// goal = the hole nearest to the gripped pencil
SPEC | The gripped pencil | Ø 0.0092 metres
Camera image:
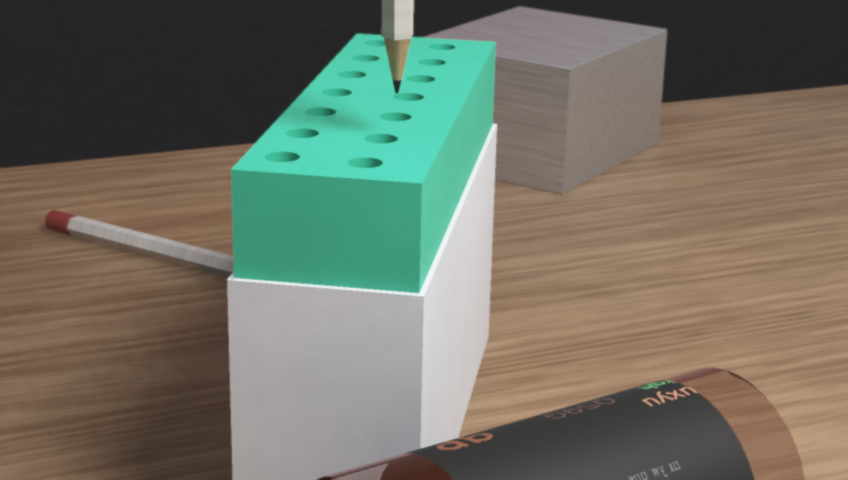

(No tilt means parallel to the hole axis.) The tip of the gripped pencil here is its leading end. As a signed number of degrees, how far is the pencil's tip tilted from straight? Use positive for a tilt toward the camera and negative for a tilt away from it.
-3.5°

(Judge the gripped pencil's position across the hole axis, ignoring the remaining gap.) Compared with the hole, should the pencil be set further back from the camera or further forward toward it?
Further forward

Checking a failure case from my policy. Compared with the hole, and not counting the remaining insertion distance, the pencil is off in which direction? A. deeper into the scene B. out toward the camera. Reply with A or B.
A

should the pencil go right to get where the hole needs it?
no
